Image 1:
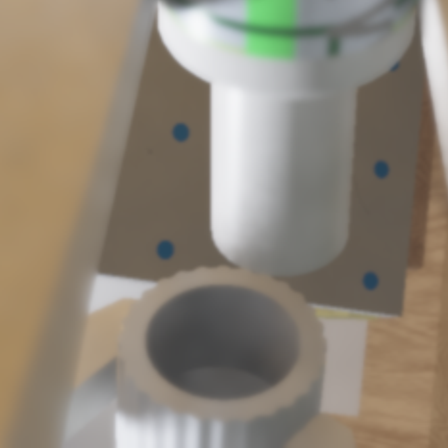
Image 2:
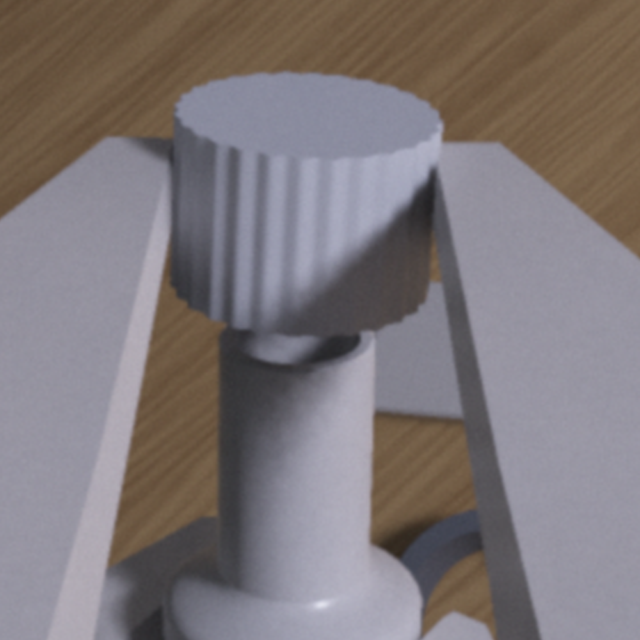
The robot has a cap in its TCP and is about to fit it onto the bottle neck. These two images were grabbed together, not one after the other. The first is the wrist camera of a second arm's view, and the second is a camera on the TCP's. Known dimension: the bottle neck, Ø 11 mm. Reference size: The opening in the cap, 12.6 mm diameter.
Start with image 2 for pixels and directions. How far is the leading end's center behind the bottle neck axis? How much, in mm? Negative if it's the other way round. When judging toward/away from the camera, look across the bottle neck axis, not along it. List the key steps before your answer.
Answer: Image 2: leading end at [299, 281], bottle neck at [296, 336]
Image 1: leading end at [223, 340], bottle neck at [280, 230]
Let g be the gap along the axis, d the offset away from image 2's camera, and s the offset to the right in image 2
s ≈ 0.1 mm
In image 2 it looks 3.6 mm out along the axis: 0.91 g + 0.41 d = 3.6
In image 1 it looks 8.8 mm out along the axis: 0.74 g - 0.53 d - 0.41 s = 8.8
Solving: g = 7.0 mm, d = -6.8 mm
So: -6.8

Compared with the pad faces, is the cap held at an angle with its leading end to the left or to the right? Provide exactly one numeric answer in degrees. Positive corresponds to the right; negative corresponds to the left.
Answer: -2

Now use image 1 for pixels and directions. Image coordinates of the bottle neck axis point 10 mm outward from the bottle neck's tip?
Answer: [277, 319]

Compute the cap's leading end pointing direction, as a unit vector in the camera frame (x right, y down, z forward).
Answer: [0.07, -0.85, -0.52]

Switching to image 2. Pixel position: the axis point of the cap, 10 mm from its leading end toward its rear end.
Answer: [307, 136]

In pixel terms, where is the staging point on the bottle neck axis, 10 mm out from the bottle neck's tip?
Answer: [298, 201]

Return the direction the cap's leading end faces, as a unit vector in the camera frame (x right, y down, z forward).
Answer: [-0.05, 0.93, 0.35]

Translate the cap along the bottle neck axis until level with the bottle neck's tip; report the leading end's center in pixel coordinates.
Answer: [297, 379]

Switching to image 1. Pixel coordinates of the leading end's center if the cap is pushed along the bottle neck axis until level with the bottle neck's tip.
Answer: [223, 275]
